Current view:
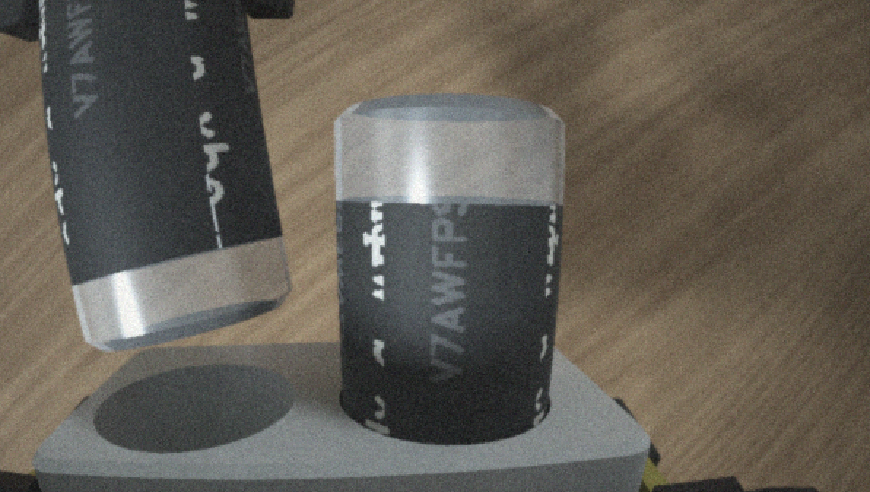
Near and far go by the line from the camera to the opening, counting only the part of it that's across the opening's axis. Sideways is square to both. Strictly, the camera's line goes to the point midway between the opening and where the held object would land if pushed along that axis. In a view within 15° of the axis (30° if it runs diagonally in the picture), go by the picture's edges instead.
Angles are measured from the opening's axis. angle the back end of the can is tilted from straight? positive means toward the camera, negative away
-8°
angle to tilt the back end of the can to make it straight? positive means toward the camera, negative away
+8°
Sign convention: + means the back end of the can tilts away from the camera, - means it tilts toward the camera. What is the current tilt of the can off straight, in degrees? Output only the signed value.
+8
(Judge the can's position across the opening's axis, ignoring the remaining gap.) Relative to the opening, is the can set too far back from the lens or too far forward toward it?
Too far forward toward the lens, 2 mm.
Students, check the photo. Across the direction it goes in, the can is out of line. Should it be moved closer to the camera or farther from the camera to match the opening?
Farther
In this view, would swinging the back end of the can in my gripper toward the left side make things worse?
Yes
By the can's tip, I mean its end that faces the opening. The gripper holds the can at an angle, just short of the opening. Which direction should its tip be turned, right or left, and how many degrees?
Left, 7 degrees
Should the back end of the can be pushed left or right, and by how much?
Right, 7°
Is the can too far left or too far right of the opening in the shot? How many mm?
Right, 1 mm
